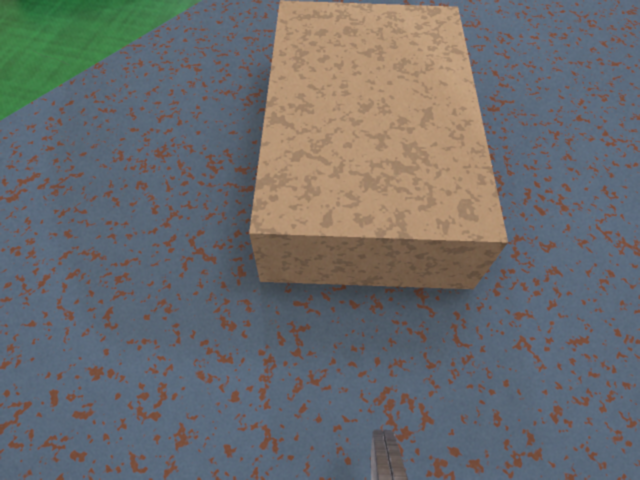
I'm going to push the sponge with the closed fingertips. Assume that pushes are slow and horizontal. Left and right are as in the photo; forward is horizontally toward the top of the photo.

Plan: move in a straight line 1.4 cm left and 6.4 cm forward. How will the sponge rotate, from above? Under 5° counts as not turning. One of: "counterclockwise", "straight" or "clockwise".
clockwise
